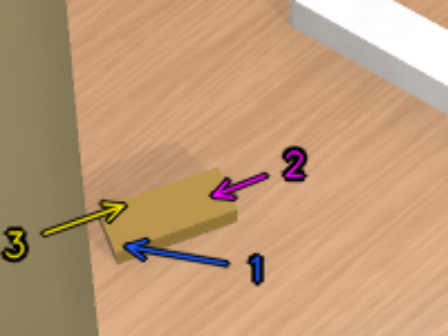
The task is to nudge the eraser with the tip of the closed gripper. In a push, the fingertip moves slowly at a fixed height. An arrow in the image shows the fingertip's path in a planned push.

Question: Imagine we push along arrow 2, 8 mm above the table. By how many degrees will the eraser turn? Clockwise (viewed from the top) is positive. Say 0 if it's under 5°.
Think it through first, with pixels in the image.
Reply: The push goes from (265, 175) to (213, 195).
In the image, it goes mostly left.
The center of mass is at (167, 215).
The push's line passes through the center of mass.
Pushing left, through the center of mass, slides it with almost no turn.
Answer: 0
